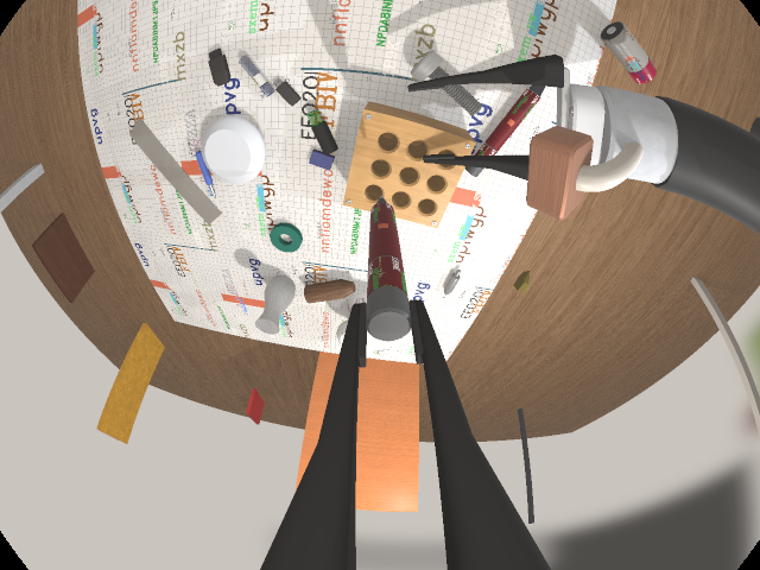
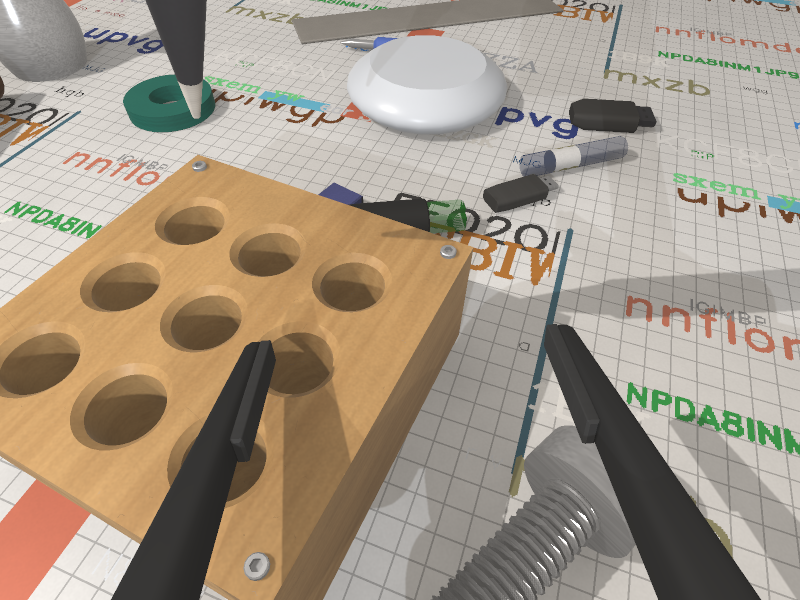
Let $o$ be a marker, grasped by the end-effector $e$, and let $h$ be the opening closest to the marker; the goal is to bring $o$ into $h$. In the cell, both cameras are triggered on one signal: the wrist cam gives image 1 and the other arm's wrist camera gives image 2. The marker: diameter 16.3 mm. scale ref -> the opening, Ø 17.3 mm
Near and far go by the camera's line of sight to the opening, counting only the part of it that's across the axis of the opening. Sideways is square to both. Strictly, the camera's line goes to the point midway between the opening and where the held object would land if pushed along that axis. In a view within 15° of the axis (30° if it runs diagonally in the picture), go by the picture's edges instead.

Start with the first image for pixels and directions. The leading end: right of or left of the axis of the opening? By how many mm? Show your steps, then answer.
Leading end at [381, 197], opening at [380, 169]
Gap along the axis ≈ 41.7 mm
Pushed straight in, it lands at [384, 175]
Its miss has a component of 5.0 px right
Scale that way ≈ 1.1 px/mm
Offset = 5.0 / 1.1 = 4.5 mm
So: Right, 4.5 mm
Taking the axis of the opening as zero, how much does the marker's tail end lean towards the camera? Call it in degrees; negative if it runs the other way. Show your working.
If it were straight, the marker would be seen about 29° from end-on
It's seen about 18° from end-on
Its tail end leans 29 - 18 = 11° towards the camera, so its leading end points away from the camera
So: 11
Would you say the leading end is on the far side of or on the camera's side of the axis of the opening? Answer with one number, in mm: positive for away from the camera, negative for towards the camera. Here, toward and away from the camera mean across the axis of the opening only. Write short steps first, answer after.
The first image: leading end at [381, 197], opening at [380, 169]
The second image: leading end at [196, 116], opening at [268, 248]
Let g be the gap along the axis, d the offset away from the first image's camera, and s the offset to the right in the first image
s ≈ 4.5 mm
In the first image it looks 21.9 mm out along the axis: 0.4 g + 0.92 d - 0.02 s = 21.9
In the second image it looks 30.6 mm out along the axis: 0.73 g + 0.43 d - 0.53 s = 30.6
Solving: g = 41.8 mm, d = 5.7 mm
So: 5.7
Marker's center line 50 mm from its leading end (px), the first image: [382, 220]
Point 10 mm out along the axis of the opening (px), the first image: [379, 173]
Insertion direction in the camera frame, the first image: [0.06, -0.72, 0.69]
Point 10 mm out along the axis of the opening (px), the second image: [261, 221]
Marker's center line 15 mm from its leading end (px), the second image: [184, 49]
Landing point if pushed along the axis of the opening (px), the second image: [241, 254]
